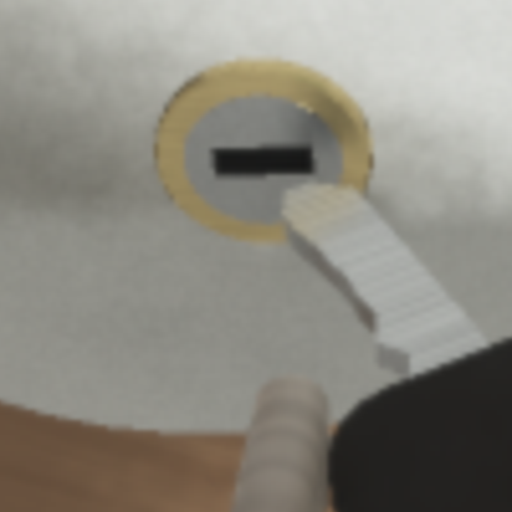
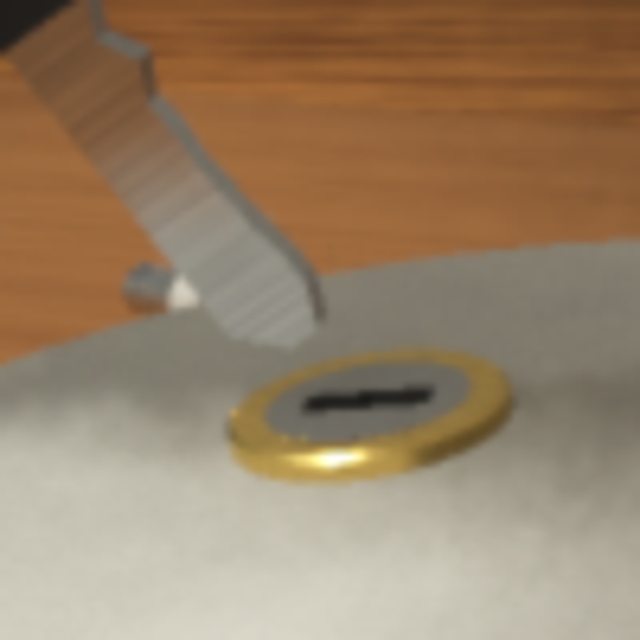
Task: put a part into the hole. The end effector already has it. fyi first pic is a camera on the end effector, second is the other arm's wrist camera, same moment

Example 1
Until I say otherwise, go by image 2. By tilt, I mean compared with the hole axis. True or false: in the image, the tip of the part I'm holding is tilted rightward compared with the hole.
True
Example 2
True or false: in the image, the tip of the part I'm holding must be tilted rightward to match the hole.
False
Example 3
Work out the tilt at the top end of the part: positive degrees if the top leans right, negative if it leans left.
-28°
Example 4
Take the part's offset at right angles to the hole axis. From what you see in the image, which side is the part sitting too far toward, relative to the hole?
The left
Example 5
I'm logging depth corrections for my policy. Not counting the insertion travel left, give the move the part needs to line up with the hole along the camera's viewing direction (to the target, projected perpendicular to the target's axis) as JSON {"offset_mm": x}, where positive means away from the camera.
{"offset_mm": -1.5}
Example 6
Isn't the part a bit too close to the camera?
No
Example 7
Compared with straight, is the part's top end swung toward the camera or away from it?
The top end is swung away from the camera.
